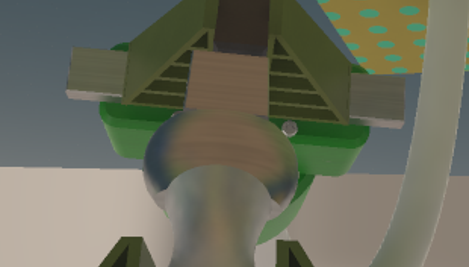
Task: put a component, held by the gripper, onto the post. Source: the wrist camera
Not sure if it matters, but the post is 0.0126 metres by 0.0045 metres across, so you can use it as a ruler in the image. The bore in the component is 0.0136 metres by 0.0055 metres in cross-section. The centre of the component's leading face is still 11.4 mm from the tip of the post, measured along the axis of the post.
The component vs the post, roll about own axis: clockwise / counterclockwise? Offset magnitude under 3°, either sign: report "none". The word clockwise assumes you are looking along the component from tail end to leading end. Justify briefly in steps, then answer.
Across its leading end, its midline runs from (191, 65) to (267, 73)
Matched to the post, that would run from (191, 66) to (267, 73)
So it's rolled about 1° clockwise
Final answer: none

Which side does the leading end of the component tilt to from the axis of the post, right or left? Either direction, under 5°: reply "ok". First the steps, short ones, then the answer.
Leading end at (229, 69)
50 mm back along its center line: (215, 238)
If it were straight, that would be at (211, 233)
The difference has a component of 4.5 px right
At about 6.02 px/mm, that's 4.5 / 6.02 = 0.7 mm
Its tail end leans asin(0.7 / 50) = 1° that way, so its leading end points left
Final answer: ok

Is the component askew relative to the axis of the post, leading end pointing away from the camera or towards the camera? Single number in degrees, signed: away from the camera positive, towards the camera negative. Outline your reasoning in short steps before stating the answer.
If it were straight, the component would be seen about 32° from end-on
It's seen about 34° from end-on
Its tail end leans 34 - 32 = 2° away from the camera, so its leading end points towards the camera
Final answer: -2

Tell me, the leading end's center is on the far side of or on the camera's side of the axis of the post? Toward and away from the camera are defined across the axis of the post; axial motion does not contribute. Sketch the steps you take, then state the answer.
Leading end at (229, 69), post at (239, 54)
Gap along the axis ≈ 11.4 mm
Pushed straight on, it lands at (232, 42)
Its miss has a component of 11.0 px towards the camera
Scale that way ≈ 3.84 px/mm
Offset = 11.0 / 3.84 = 2.9 mm
Final answer: camera's side

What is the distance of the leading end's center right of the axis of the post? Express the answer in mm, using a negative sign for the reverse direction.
-1.9

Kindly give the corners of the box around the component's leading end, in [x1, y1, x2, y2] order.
[190, 48, 270, 90]

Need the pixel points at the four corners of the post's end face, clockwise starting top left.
(217, 48), (262, 52), (261, 61), (217, 56)

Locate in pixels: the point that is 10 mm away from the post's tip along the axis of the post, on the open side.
(237, 78)

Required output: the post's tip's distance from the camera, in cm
16.7 cm

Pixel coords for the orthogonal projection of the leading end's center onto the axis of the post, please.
(237, 82)
